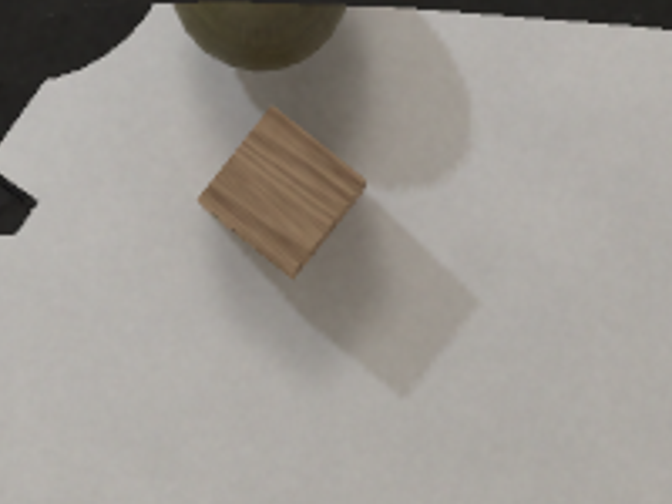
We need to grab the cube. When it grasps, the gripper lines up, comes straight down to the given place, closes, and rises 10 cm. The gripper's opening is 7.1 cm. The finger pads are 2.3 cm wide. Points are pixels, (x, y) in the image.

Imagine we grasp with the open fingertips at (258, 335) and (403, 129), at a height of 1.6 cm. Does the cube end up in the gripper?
Yes.
